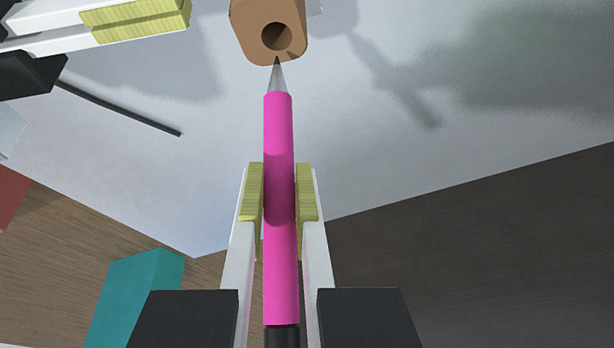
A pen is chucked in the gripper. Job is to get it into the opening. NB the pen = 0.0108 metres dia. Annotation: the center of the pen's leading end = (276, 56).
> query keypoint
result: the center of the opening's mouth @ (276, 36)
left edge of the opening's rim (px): (261, 35)
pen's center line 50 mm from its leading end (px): (278, 174)
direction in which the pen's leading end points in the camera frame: [-0.04, -0.94, 0.35]
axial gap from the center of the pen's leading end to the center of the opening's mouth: 0.0072 m
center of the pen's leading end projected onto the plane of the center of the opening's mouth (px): (277, 46)
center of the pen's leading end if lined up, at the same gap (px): (276, 47)
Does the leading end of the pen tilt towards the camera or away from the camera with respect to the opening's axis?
towards
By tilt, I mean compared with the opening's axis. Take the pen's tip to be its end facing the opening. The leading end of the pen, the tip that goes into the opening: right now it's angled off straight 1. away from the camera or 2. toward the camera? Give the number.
2
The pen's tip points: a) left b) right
a
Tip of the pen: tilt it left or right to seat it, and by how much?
Right by 2°
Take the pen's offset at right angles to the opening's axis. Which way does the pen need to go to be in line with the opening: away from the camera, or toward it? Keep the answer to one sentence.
It needs to go toward the camera.
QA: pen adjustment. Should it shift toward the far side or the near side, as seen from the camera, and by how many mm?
Near side, 4.2 mm
